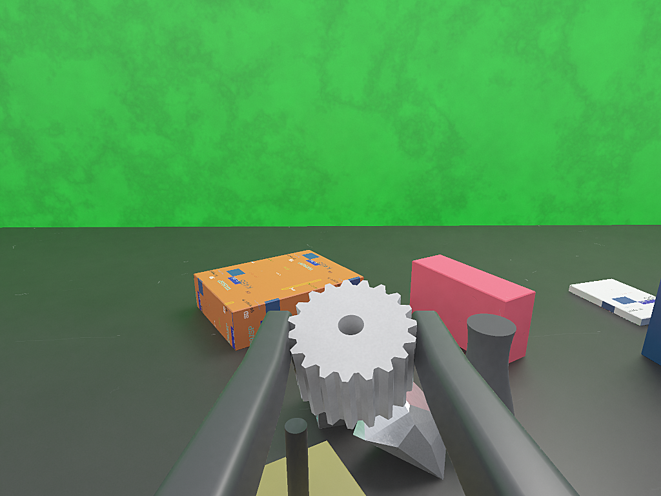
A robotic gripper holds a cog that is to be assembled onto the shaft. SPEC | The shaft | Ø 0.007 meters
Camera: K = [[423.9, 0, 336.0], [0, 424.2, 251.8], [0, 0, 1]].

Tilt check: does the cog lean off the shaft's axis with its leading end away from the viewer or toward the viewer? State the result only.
away
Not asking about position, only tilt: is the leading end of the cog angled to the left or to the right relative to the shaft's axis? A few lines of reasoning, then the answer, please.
Leading end at (355, 373)
20 mm back along its center line: (351, 333)
If it were straight, that would be at (355, 316)
The difference has a component of 5.9 px to the left
At about 3.38 px/mm, that's 5.9 / 3.38 = 1.7 mm
Its back end leans asin(1.7 / 20) = 5° that way, so its leading end points to the right
Answer: right
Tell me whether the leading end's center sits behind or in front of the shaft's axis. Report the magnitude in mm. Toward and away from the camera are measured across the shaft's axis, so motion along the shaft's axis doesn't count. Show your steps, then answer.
Leading end at (355, 373), shaft at (295, 425)
Gap along the axis ≈ 13.0 mm
Pushed straight on, it lands at (354, 407)
Its miss has a component of 16.8 px away from the viewer
Scale that way ≈ 2.15 px/mm
Offset = 16.8 / 2.15 = 7.8 mm
Answer: behind, 7.8 mm
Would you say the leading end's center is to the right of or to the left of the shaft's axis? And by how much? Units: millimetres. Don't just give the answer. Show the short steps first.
Leading end at (355, 373), shaft at (295, 425)
Gap along the axis ≈ 13.0 mm
Pushed straight on, it lands at (354, 407)
Its miss has a component of 58.6 px to the right
Scale that way ≈ 3.14 px/mm
Offset = 58.6 / 3.14 = 18.7 mm
Answer: right, 18.7 mm
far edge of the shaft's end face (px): (296, 417)
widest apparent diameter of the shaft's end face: 23 px
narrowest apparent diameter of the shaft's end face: 16 px
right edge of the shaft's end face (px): (307, 425)
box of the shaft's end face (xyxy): [284, 417, 307, 433]
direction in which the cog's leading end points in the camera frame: [0.08, 0.77, 0.64]
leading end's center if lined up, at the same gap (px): (294, 389)
